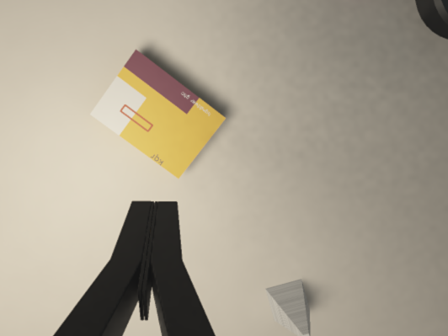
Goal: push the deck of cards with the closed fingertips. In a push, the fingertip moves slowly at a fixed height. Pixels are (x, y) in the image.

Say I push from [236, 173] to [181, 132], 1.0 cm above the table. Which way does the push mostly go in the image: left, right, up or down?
left

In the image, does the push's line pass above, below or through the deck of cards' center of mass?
Through it

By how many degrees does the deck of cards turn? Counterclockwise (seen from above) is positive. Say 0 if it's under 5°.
0
